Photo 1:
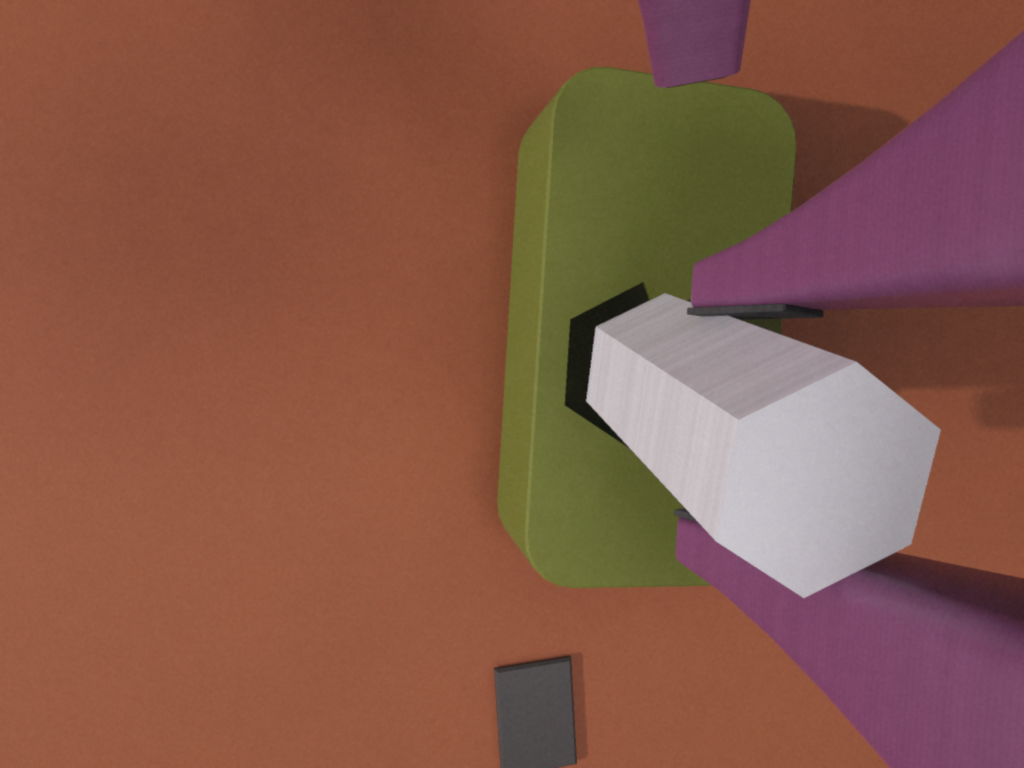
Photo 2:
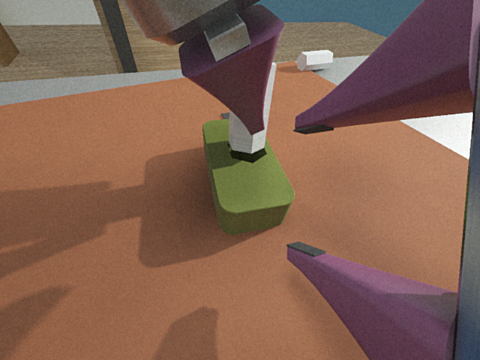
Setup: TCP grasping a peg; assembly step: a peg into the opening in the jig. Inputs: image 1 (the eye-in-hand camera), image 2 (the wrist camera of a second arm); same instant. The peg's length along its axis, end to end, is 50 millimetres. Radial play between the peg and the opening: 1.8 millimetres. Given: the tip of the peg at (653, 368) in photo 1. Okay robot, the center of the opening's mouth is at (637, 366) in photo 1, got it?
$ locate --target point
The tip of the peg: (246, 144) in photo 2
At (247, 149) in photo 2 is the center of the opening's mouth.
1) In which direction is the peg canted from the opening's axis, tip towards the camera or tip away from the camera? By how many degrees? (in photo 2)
Towards, 11°
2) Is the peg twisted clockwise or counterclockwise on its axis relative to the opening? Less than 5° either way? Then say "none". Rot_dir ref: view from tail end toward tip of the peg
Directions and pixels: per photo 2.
none
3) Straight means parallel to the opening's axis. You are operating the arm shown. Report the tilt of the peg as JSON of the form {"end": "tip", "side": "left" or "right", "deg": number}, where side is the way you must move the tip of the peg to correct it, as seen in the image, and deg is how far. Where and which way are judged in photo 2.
{"end": "tip", "side": "left", "deg": 2}
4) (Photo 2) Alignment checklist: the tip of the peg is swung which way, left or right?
right
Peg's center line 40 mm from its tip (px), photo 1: (778, 451)
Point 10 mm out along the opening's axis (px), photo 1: (661, 369)
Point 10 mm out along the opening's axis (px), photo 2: (248, 137)
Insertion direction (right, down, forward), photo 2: [-0.07, 0.66, 0.75]
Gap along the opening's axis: 4.4 mm
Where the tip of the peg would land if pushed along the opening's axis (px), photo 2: (245, 149)
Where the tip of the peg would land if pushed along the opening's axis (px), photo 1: (643, 367)
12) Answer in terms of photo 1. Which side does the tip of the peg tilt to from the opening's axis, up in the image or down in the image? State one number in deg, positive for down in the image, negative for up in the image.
-11
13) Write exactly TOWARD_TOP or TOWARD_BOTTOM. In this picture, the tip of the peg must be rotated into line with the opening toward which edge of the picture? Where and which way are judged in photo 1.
TOWARD_BOTTOM
